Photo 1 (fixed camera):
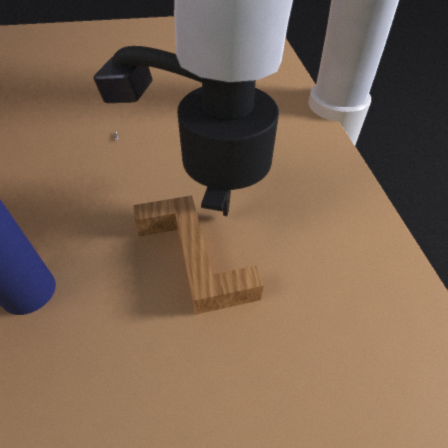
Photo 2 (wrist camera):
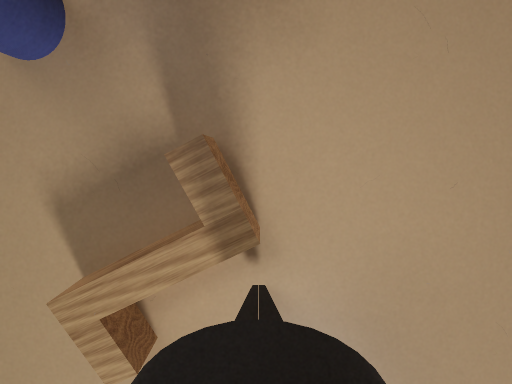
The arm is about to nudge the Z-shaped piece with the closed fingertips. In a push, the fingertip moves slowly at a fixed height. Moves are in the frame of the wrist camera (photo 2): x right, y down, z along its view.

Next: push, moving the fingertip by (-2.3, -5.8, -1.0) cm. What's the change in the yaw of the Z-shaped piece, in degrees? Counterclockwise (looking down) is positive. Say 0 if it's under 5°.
23
